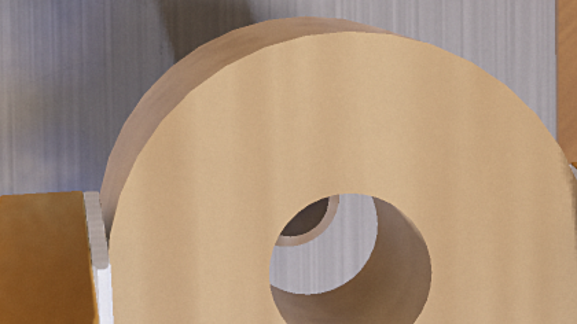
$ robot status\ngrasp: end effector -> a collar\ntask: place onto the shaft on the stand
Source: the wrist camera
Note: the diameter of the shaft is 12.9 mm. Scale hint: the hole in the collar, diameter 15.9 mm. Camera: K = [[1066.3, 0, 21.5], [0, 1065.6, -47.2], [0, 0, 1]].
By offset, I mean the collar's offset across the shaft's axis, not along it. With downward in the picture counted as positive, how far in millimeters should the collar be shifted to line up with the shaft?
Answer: -1.0 mm
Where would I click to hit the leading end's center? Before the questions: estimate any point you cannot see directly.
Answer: [307, 225]
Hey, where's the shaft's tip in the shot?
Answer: [290, 198]
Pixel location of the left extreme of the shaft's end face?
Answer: [251, 198]
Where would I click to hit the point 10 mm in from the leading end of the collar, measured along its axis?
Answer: [331, 252]
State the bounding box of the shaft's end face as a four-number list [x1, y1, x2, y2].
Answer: [252, 160, 328, 236]
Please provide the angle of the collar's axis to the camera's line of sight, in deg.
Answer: 21
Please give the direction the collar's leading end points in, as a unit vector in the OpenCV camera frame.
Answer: [0.01, -0.03, 1.00]
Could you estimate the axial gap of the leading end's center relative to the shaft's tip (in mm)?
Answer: 7.9
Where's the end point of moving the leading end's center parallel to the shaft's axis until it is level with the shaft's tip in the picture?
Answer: [290, 206]
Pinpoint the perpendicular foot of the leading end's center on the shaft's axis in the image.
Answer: [307, 216]
